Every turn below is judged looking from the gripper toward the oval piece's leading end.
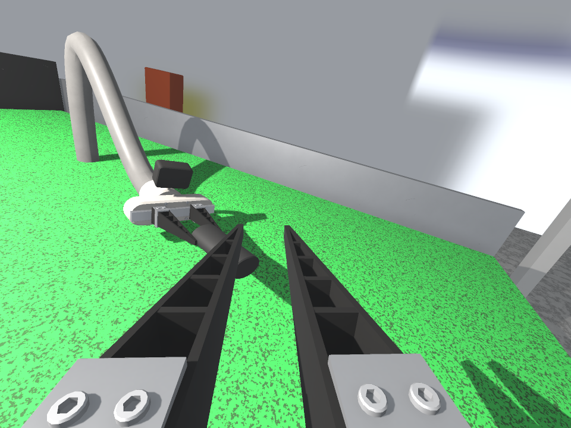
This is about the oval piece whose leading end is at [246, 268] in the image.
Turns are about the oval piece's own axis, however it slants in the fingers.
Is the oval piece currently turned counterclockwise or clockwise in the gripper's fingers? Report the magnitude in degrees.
clockwise, 4°
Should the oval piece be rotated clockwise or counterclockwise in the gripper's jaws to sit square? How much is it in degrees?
counterclockwise, 4°
